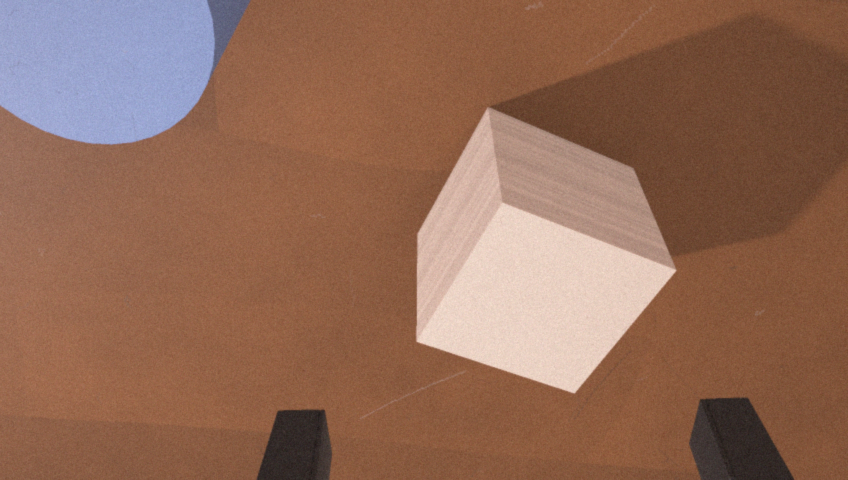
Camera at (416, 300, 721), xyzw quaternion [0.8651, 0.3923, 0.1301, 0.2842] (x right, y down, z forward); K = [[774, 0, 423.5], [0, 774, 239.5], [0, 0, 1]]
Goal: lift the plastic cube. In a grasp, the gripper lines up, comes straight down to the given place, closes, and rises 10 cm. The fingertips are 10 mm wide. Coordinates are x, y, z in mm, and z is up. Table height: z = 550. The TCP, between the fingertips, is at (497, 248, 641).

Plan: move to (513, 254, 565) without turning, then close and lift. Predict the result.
It's held firmly, and lifts cleanly.

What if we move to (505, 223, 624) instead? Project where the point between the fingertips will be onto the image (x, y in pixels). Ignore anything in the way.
(428, 434)

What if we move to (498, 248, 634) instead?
(513, 401)
